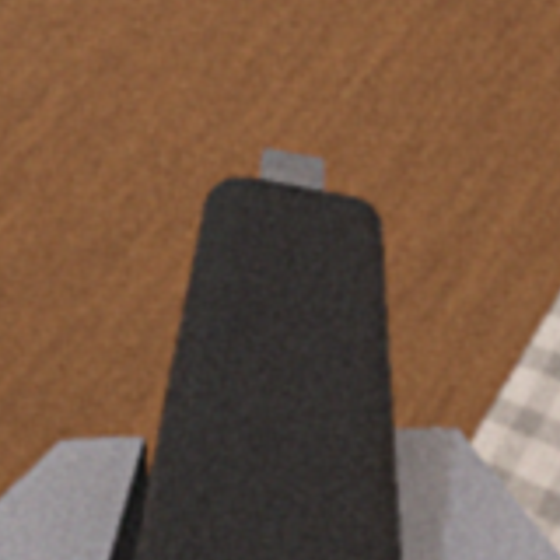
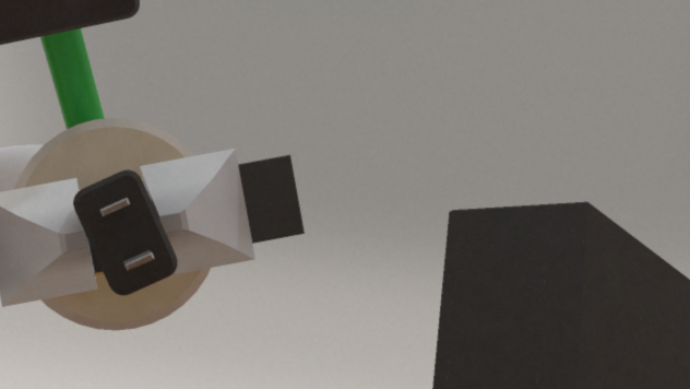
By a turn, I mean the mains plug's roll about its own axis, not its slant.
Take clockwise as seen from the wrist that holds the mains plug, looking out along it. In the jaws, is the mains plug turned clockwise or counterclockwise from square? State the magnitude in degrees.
14 degrees clockwise

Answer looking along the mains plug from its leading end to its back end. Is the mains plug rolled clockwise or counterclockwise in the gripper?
Counterclockwise

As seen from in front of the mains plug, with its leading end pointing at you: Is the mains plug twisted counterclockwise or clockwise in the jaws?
Counterclockwise
